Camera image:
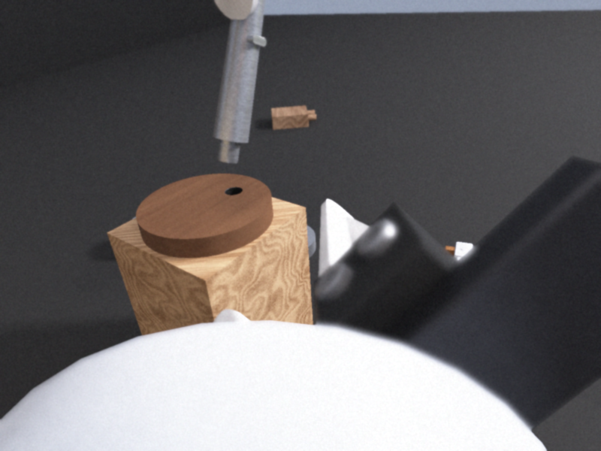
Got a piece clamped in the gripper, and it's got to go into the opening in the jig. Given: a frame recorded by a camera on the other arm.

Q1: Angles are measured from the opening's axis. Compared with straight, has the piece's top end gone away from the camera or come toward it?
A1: Away
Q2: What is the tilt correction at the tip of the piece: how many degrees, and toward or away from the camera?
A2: 13° away from the camera
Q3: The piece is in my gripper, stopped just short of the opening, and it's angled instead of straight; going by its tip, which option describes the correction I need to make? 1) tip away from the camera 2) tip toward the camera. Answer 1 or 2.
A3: 1
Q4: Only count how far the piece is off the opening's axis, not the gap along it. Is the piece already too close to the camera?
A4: Yes
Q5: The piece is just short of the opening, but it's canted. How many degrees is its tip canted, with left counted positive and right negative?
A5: +17°
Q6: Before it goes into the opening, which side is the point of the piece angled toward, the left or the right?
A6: It's angled toward the left.
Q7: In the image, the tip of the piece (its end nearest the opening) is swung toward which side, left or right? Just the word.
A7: left
